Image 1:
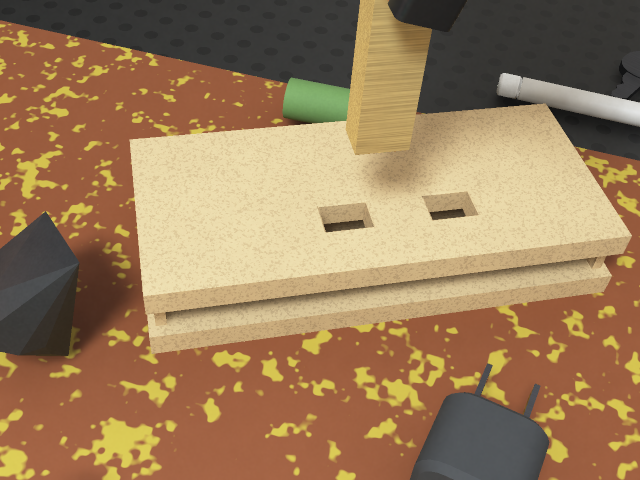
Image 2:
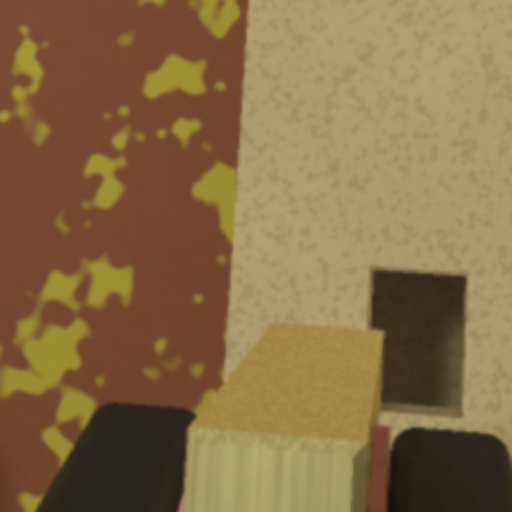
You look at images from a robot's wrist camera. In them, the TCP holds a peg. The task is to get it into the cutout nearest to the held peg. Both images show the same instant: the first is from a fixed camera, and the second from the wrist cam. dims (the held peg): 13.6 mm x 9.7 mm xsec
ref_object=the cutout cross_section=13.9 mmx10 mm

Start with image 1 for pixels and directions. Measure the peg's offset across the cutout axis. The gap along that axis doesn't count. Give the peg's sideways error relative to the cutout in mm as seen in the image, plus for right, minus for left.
+5 mm
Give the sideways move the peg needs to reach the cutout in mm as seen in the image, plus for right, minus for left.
-5 mm
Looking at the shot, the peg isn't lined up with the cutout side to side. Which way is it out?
Right
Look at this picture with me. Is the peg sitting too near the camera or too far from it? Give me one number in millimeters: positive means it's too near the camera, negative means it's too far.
+7 mm
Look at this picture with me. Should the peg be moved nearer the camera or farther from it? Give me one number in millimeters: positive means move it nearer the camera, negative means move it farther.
-7 mm
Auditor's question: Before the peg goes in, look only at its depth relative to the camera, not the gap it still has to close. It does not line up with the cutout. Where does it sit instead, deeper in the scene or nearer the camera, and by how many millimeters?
Nearer the camera, 7 mm
